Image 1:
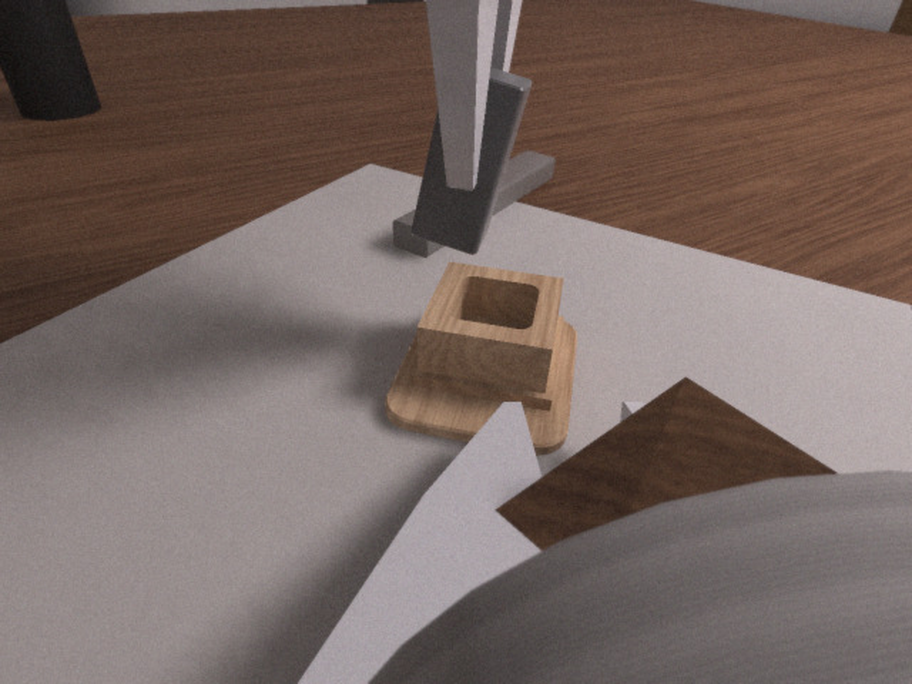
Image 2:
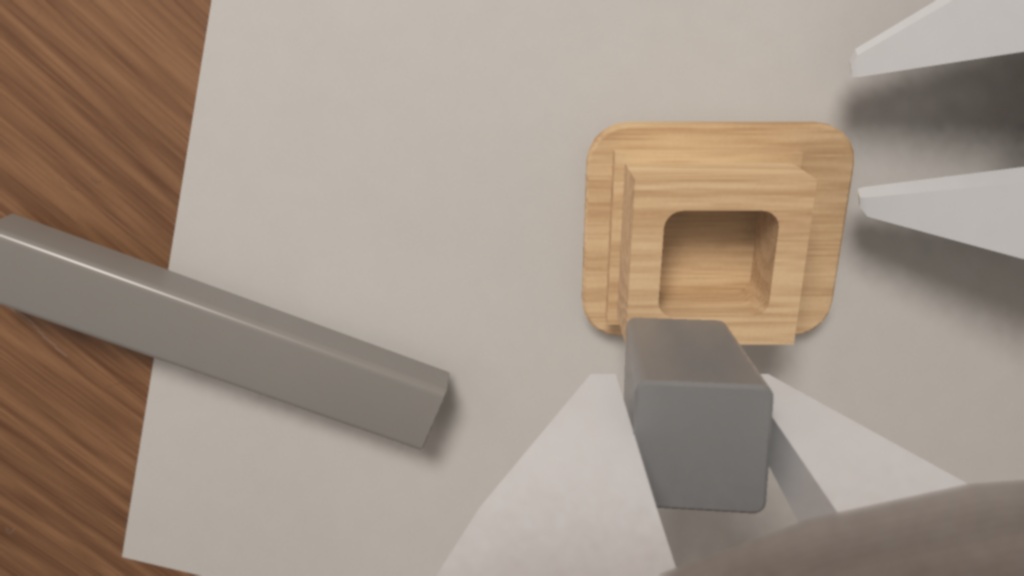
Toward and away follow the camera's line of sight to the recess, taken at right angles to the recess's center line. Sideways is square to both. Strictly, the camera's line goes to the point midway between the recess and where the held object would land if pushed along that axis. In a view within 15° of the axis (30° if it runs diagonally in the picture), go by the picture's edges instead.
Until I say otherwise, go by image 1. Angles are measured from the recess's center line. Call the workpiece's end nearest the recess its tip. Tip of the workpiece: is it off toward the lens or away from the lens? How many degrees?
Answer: Toward the lens, 4°
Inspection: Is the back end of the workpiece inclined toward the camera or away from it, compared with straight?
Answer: The back end is inclined 4° away from the camera.
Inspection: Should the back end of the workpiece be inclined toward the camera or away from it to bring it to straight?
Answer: The back end should be inclined 4° toward the camera.
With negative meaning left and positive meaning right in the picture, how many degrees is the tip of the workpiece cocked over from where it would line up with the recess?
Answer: -12°
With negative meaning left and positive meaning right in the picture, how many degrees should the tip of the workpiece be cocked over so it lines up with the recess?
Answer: 12°
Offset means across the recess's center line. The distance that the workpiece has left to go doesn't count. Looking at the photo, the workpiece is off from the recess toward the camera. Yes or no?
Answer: No
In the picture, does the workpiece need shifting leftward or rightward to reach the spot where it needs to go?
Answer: It needs shifting rightward.
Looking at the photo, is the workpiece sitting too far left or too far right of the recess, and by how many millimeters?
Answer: Too far left, 13.2 mm
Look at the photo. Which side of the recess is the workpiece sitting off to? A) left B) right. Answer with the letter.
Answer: A
